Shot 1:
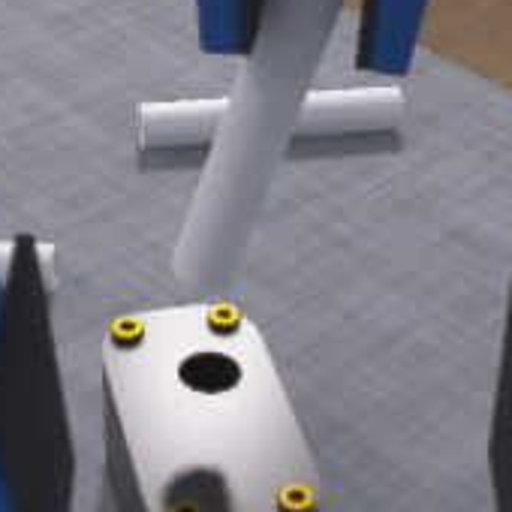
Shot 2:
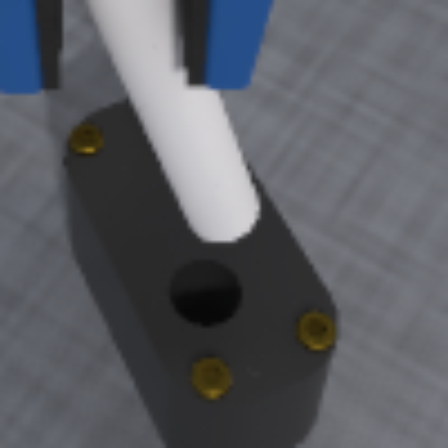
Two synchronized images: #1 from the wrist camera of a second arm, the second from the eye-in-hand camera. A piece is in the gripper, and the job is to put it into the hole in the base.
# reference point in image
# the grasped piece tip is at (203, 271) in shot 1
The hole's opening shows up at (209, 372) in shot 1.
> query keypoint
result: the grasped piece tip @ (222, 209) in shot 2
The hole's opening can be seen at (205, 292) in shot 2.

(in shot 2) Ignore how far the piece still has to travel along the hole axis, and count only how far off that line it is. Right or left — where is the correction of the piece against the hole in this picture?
Left

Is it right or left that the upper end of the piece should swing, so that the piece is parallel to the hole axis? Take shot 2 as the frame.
Right

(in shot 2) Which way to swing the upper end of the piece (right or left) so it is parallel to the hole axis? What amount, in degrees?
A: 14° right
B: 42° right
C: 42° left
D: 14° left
A

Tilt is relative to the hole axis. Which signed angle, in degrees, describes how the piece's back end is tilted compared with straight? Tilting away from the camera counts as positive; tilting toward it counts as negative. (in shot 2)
-3°
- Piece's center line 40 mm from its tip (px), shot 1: (283, 56)
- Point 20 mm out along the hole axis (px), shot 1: (213, 279)
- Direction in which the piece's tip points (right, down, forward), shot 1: [-0.30, 0.66, 0.69]
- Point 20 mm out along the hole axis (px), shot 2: (210, 224)
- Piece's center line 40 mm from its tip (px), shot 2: (152, 43)
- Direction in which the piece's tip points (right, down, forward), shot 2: [0.28, 0.64, 0.71]
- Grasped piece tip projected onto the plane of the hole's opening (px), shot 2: (215, 285)
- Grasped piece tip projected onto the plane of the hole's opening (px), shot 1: (199, 375)
